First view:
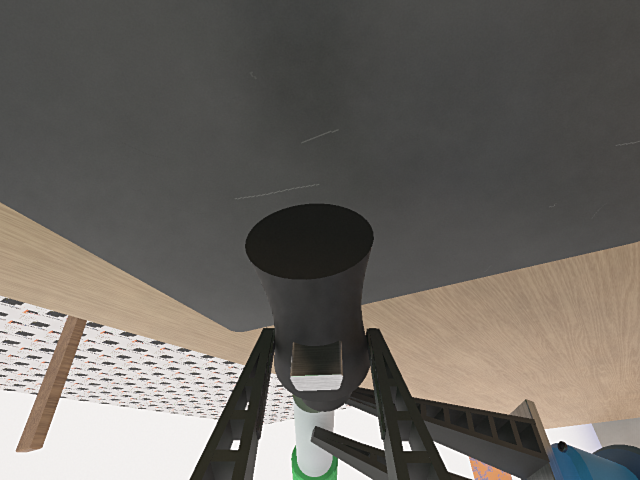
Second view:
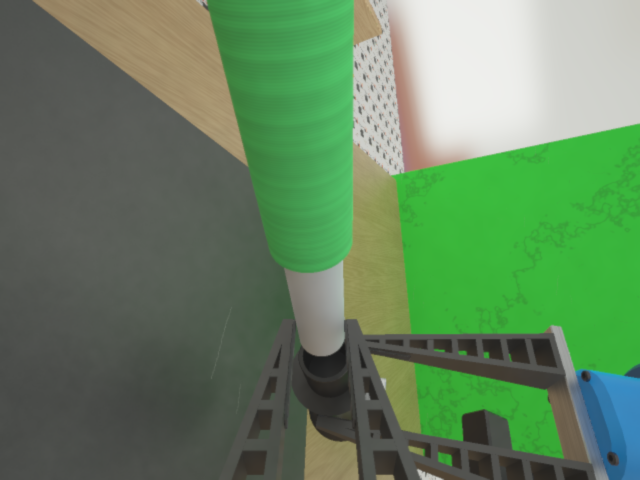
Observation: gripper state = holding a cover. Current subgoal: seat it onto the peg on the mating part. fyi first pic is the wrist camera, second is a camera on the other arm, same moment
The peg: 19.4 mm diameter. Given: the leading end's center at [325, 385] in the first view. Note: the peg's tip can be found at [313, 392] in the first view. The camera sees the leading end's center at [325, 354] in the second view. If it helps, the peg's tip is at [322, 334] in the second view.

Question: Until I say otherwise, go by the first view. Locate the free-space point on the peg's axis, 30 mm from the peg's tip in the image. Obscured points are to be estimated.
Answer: [313, 348]
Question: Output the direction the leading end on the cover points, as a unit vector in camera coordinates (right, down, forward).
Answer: [0.07, 0.81, 0.59]
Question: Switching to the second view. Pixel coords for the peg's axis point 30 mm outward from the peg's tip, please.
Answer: [325, 364]
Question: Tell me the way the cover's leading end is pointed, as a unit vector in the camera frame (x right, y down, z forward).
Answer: [-0.12, -0.63, -0.77]
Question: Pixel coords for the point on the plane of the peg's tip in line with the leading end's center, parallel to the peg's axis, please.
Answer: [324, 346]
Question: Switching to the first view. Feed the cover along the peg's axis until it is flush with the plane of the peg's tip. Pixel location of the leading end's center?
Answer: [325, 396]
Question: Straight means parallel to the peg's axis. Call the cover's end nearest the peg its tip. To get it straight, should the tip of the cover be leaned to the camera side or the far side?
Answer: Lean it 3° to the camera side.
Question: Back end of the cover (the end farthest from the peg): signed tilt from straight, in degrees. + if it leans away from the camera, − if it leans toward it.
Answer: -3°
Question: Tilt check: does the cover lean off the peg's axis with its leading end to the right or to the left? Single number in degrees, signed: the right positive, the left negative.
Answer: 4
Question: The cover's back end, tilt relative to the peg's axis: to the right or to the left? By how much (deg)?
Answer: Left, 4°
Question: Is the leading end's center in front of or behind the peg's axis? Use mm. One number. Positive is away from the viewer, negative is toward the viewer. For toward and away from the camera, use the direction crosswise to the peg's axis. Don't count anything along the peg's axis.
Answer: -2
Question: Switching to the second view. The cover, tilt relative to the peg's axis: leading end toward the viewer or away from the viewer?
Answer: Toward
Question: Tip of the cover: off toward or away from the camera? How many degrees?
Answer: Toward, 3°
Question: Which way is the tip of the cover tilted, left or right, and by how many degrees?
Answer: Left, 4 degrees
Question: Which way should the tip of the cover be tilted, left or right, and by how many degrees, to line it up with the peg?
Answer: Right, 4 degrees
